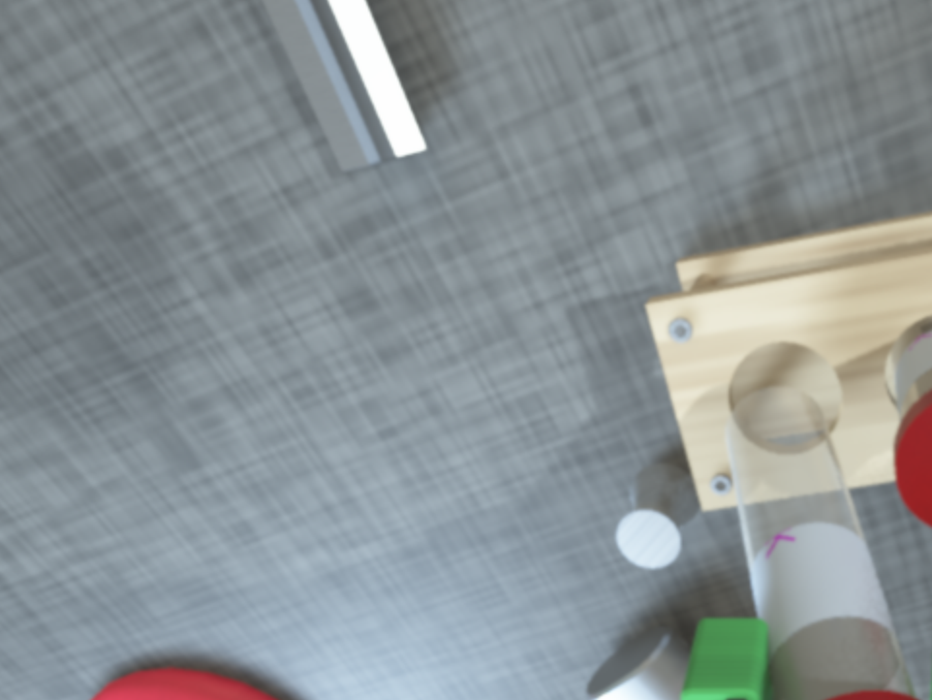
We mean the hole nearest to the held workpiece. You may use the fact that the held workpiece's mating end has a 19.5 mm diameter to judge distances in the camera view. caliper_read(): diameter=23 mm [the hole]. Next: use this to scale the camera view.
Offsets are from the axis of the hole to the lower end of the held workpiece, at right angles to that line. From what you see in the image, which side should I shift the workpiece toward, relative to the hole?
The right
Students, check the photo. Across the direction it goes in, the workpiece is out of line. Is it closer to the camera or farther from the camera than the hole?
Farther
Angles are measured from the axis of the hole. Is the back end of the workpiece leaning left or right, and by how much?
Right, 13°
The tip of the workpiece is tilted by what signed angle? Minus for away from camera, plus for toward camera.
+9°
